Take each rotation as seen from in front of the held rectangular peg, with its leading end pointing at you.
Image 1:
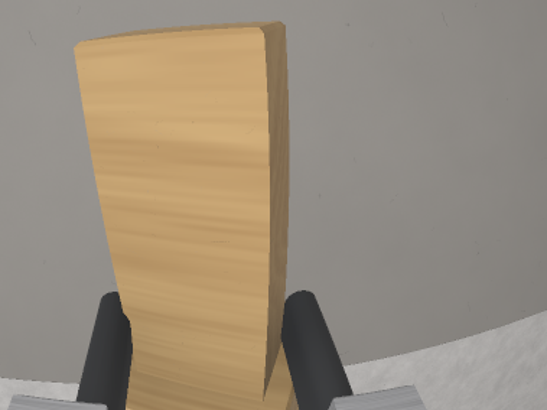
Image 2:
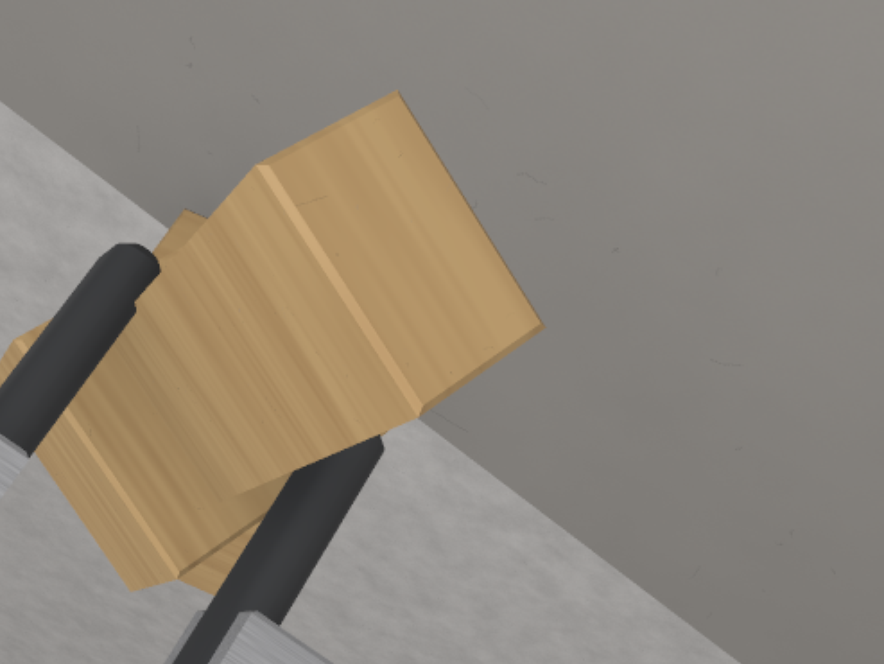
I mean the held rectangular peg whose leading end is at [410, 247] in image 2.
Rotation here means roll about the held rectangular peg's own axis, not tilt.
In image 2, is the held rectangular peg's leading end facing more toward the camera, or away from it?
Toward
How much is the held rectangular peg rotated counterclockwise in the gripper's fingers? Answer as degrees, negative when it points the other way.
-22
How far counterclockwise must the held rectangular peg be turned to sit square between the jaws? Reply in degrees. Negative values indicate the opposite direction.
22
